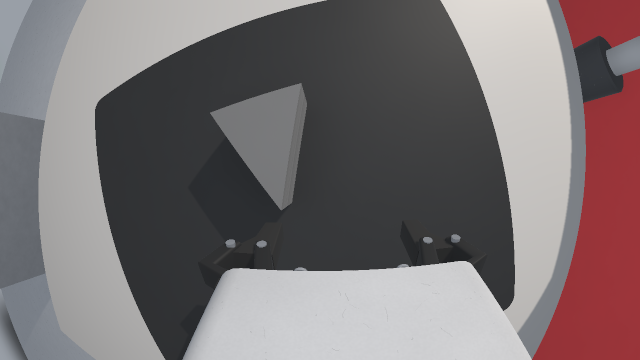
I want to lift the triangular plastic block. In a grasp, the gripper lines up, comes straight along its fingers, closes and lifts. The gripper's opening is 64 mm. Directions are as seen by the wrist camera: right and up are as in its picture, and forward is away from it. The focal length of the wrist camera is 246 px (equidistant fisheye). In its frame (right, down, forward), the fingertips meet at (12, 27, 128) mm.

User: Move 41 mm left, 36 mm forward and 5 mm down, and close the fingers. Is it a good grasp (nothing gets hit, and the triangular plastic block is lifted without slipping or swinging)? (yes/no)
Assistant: no
